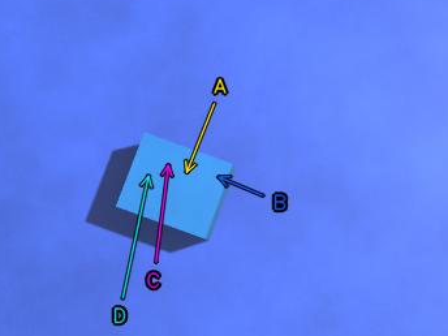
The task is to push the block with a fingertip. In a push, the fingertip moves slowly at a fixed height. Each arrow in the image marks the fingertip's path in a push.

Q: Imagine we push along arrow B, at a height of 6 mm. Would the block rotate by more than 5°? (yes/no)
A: yes
